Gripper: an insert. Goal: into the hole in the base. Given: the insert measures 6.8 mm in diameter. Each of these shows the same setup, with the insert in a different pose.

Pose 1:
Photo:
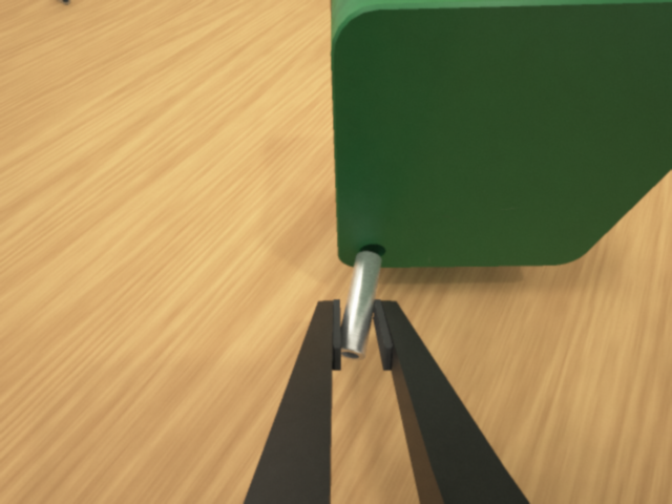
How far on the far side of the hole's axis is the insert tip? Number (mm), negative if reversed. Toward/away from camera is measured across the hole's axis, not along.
+0.7
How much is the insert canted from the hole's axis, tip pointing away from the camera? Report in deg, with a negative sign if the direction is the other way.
+2
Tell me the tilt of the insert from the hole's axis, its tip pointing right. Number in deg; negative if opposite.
+12
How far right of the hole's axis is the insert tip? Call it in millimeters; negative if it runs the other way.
-1.1
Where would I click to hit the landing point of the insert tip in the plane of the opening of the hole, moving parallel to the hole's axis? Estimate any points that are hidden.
(368, 253)
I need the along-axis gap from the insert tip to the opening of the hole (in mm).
1.8

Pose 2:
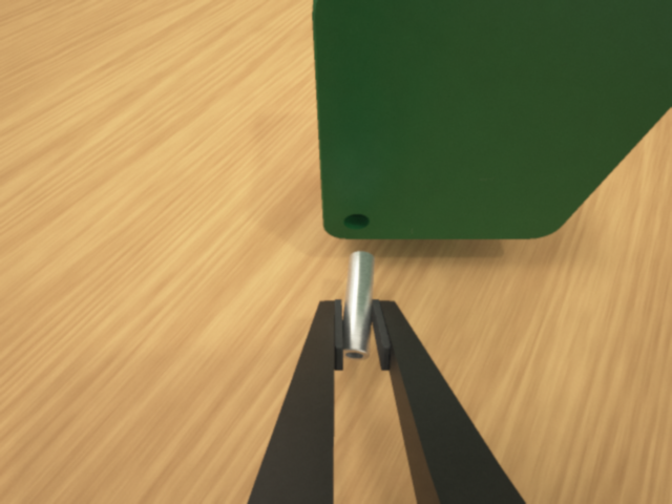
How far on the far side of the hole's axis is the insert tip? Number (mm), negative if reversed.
+3.1
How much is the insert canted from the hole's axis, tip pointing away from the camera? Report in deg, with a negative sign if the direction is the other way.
+4
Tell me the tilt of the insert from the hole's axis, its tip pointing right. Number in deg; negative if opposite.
+6
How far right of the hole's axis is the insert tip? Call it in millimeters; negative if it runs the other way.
+1.1
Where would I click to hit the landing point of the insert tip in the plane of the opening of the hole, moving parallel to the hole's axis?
(360, 228)
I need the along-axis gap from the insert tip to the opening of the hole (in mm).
9.9

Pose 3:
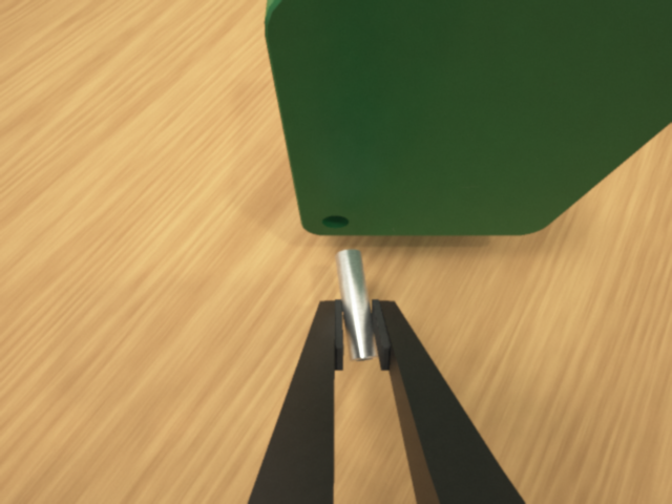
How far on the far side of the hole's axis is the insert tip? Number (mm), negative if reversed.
+1.3
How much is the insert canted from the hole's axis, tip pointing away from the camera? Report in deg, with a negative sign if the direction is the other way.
0
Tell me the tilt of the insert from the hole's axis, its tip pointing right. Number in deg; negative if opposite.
-7
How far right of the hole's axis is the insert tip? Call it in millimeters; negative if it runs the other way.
+3.2
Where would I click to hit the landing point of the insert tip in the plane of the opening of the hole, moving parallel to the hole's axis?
(347, 224)
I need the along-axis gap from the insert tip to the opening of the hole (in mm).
8.8

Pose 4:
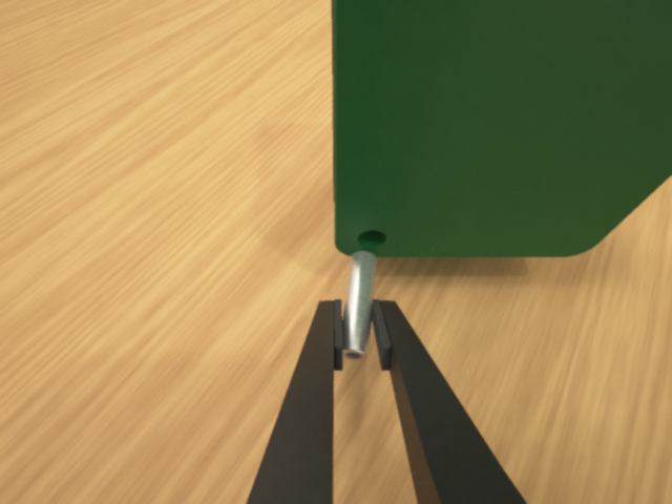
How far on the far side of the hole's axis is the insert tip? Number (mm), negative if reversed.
+7.8
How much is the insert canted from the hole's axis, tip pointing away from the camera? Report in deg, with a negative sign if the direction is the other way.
+2
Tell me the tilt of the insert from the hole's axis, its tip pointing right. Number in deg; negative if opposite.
+8
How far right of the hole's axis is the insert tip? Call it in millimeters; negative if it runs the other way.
-2.3
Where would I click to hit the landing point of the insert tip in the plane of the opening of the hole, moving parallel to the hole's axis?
(363, 256)
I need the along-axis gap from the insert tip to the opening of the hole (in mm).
0.6

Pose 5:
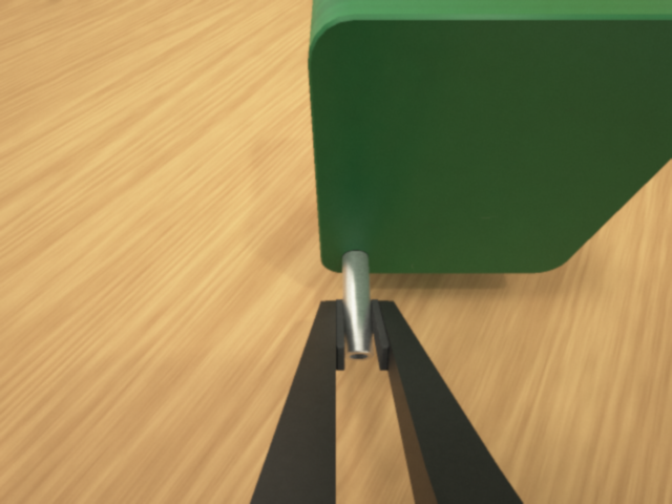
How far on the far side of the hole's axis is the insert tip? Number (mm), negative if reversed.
0.0
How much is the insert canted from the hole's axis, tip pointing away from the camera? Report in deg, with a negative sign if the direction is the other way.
0
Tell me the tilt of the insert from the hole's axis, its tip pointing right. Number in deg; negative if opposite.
0
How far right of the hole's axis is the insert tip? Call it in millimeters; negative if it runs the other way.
0.0
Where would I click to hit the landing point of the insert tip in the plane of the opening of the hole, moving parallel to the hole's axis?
(355, 257)
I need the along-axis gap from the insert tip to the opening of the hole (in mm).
0.2

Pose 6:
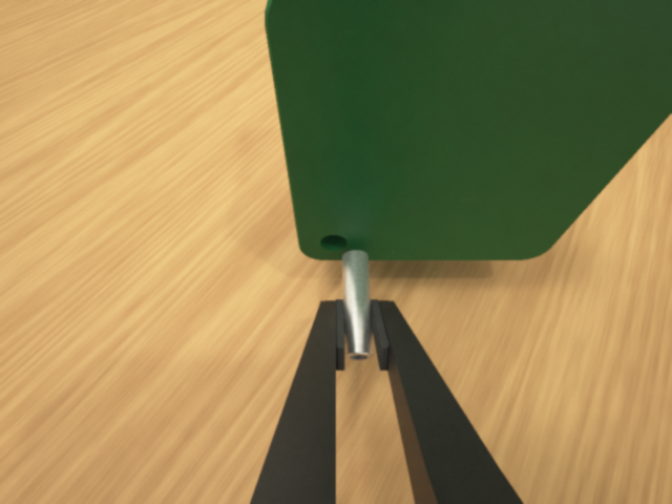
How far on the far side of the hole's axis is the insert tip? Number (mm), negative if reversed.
+3.7
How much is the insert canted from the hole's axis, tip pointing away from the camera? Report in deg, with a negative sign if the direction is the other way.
-2
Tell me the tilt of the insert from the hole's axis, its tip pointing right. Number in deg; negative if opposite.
0
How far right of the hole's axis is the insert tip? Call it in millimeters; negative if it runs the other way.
+5.6
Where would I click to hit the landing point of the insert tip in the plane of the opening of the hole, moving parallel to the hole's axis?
(355, 250)
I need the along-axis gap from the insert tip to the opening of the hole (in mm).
2.0

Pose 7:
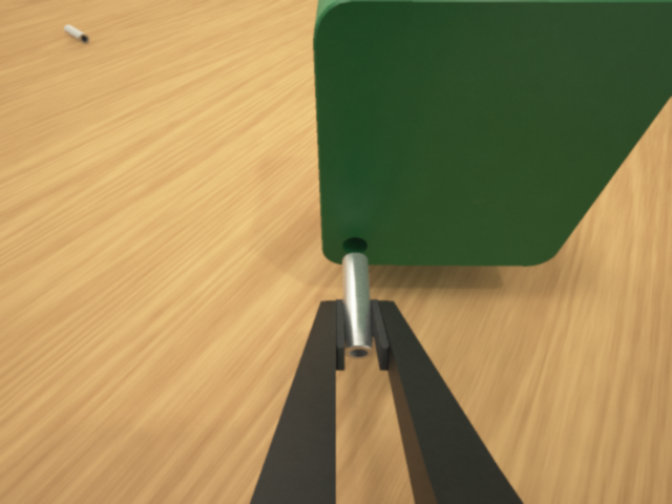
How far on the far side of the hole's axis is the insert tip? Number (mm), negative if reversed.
+0.1
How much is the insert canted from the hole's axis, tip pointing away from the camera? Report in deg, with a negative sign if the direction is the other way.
0
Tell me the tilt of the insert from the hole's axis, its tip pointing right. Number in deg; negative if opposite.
0
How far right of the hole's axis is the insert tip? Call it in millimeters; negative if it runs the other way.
-0.1
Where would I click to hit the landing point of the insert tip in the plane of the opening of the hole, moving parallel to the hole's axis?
(354, 246)
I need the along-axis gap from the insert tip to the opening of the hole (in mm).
5.2

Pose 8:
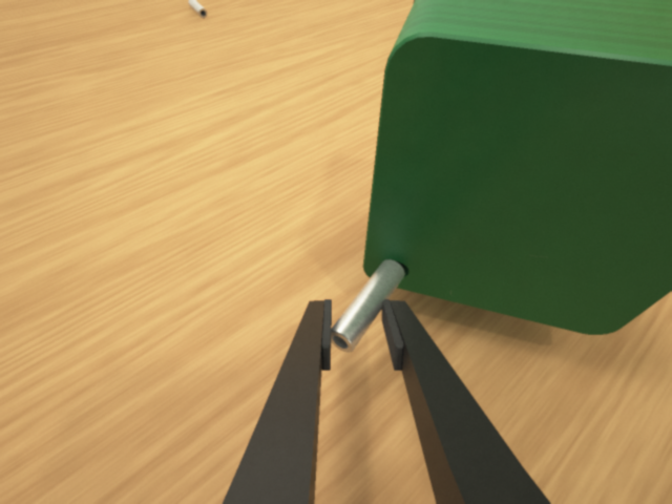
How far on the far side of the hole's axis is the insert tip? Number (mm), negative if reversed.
-1.5
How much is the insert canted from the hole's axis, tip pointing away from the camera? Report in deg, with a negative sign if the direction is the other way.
+6
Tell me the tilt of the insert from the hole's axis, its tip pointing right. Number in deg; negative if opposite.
+17
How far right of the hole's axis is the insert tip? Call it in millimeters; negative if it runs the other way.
-0.8
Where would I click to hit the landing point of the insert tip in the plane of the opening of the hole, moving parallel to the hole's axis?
(393, 265)
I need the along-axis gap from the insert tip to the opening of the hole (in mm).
1.5
